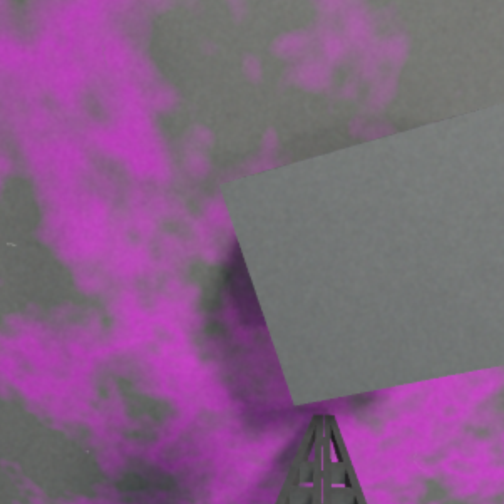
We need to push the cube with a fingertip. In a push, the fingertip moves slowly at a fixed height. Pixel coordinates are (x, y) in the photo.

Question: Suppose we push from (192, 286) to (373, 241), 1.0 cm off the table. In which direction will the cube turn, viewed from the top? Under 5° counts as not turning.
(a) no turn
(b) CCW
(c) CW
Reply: a
